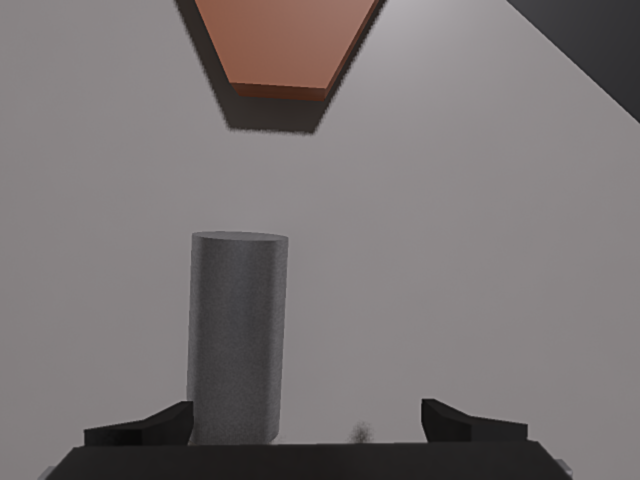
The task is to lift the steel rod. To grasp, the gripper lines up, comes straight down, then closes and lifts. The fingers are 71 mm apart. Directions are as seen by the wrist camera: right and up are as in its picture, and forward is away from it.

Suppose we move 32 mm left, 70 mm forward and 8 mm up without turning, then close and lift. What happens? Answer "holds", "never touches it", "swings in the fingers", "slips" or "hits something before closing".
holds
